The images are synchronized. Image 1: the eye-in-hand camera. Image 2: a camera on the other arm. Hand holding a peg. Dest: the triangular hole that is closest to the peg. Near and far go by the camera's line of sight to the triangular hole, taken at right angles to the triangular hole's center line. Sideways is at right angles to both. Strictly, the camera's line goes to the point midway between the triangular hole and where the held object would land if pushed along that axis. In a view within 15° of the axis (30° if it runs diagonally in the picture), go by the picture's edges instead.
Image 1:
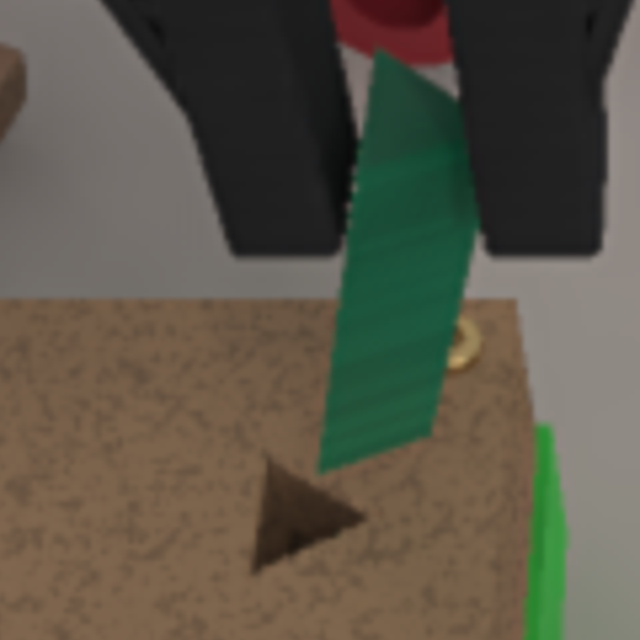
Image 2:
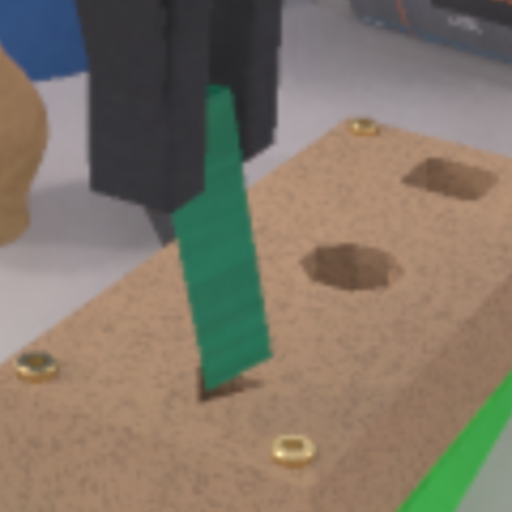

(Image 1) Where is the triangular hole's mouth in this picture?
(295, 513)
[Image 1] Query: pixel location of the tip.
(359, 426)
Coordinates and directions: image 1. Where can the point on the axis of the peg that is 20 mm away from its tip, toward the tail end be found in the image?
(380, 295)
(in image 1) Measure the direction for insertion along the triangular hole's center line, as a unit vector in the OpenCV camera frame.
[0.00, 0.61, 0.80]
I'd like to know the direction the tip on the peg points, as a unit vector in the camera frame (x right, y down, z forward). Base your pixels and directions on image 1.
[-0.24, 0.54, 0.81]
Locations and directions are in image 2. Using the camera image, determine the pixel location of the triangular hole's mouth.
(223, 380)
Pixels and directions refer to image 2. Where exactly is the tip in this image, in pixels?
(228, 362)
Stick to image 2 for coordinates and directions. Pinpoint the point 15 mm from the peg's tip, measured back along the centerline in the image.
(212, 275)
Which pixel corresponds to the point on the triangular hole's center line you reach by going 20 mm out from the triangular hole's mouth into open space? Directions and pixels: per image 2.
(227, 252)
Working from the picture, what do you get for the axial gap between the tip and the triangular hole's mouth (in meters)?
0.007
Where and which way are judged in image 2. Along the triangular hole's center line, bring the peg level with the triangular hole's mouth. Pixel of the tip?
(226, 409)
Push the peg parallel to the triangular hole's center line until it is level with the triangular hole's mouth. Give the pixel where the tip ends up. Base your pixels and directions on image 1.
(373, 473)
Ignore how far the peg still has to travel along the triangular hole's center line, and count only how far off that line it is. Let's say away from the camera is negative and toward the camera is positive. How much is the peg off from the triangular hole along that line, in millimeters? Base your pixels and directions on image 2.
+8 mm
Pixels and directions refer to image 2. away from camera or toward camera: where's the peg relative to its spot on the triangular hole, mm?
toward camera, 8 mm
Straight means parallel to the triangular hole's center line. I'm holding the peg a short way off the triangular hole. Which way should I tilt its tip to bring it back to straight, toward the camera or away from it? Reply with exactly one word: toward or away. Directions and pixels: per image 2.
toward
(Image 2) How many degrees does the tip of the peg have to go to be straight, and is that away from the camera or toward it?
11°, toward the camera
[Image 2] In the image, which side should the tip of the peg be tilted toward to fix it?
Left
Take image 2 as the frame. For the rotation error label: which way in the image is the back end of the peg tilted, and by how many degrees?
Left, 10°
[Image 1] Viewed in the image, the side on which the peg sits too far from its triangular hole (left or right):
Right
